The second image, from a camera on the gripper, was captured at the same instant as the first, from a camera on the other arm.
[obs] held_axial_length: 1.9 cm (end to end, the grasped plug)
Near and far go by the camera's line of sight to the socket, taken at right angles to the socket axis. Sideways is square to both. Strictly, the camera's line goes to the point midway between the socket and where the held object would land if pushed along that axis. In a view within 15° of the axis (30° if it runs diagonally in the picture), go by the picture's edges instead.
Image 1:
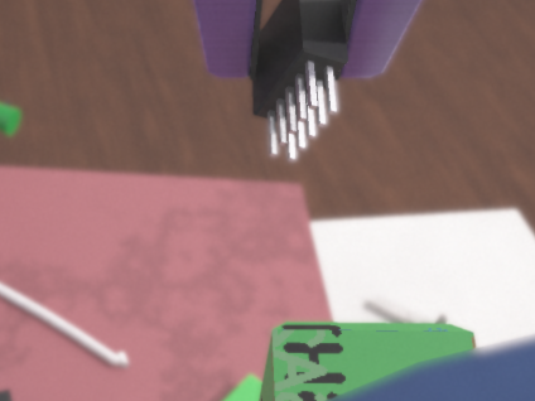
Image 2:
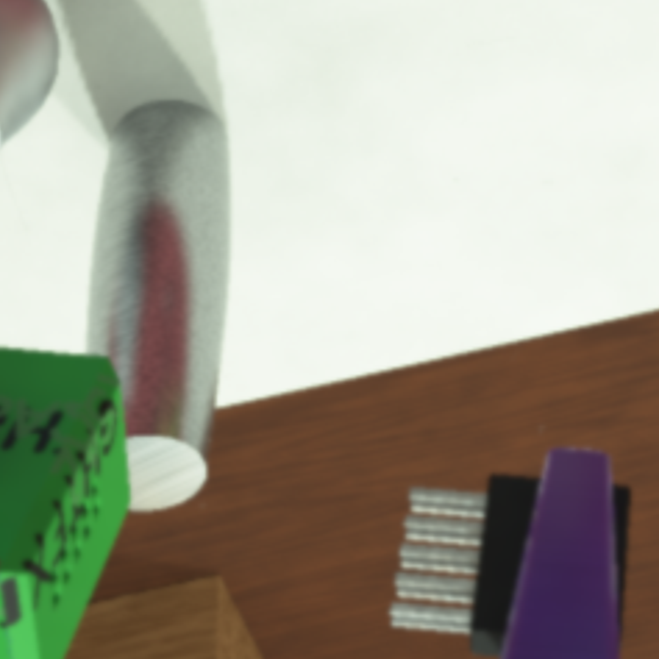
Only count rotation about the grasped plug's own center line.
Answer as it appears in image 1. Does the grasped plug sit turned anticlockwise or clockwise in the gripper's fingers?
clockwise
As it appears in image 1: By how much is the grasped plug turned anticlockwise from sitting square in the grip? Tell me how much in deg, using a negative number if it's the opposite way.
-22
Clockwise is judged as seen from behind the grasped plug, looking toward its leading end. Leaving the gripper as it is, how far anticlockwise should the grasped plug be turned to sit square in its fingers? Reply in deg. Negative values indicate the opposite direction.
-22
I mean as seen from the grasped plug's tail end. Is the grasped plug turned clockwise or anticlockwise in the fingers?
anticlockwise
